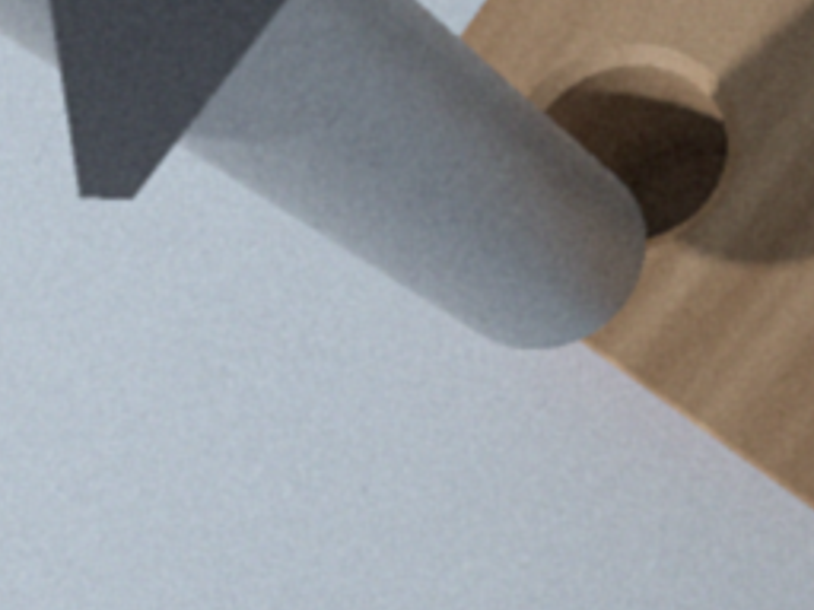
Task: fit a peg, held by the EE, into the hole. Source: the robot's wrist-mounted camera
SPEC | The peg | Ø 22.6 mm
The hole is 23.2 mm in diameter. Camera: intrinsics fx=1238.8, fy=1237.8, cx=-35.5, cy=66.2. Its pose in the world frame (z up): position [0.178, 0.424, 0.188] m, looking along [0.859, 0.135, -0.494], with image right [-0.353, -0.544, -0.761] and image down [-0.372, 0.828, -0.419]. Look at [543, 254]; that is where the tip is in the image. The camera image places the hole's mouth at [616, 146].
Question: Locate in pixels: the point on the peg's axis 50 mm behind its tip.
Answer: [290, 65]
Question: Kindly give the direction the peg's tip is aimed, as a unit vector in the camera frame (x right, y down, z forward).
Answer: [0.71, 0.42, 0.56]
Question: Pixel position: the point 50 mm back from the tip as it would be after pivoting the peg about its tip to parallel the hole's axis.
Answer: [298, 97]
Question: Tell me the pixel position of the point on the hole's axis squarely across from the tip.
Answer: [564, 103]
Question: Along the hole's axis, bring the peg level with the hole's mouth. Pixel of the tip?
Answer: [598, 290]
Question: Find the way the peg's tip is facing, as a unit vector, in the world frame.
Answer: [0.08, 0.04, -1.00]
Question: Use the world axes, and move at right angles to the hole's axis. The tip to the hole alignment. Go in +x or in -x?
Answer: +x
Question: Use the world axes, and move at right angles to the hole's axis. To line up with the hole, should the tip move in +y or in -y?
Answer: -y
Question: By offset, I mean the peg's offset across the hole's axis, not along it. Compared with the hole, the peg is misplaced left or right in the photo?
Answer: Left
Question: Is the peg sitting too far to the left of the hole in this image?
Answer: Yes
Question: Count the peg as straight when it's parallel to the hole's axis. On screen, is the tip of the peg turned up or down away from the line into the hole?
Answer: down
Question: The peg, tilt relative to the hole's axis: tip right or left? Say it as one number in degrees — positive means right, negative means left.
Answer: 0.3
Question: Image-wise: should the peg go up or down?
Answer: Up
